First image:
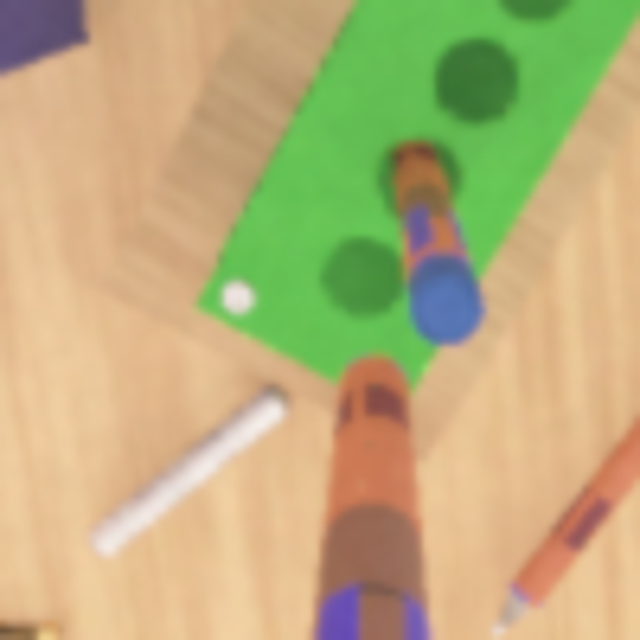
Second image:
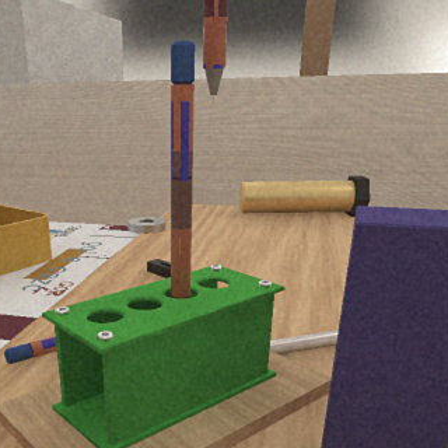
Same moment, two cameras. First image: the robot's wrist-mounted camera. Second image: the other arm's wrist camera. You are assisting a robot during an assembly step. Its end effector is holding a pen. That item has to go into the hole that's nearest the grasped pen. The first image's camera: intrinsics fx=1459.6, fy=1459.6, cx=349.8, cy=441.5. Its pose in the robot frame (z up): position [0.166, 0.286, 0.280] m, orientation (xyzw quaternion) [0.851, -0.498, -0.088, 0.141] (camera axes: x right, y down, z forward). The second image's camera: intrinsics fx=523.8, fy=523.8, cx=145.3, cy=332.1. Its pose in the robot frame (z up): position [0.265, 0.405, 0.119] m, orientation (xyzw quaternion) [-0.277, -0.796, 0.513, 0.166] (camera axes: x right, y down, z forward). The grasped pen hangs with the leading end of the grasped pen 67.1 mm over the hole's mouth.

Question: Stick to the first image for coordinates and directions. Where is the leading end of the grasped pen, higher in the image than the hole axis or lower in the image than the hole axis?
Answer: higher
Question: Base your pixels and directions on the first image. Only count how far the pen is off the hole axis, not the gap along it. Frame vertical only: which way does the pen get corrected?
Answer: Toward the bottom
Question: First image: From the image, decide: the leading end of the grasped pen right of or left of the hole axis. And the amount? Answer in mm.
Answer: right, 1.2 mm
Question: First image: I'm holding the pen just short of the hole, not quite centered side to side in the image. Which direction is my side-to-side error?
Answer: Rightward.
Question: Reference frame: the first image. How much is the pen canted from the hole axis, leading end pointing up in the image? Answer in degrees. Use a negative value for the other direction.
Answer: -4
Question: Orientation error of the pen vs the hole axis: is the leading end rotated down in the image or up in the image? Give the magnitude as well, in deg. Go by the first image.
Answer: down, 4°
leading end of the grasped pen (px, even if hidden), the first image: (373, 367)
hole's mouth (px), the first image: (364, 277)
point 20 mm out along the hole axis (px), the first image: (363, 306)
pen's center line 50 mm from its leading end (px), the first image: (372, 492)
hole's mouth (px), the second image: (213, 282)
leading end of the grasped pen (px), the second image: (213, 103)
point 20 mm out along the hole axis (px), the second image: (215, 234)
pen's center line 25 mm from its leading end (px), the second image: (215, 20)
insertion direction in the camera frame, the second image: [0.02, 0.91, 0.42]
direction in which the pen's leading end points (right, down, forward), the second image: [0.04, 0.88, 0.48]
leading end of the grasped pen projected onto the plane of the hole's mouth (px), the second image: (207, 285)
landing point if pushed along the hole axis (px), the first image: (371, 251)
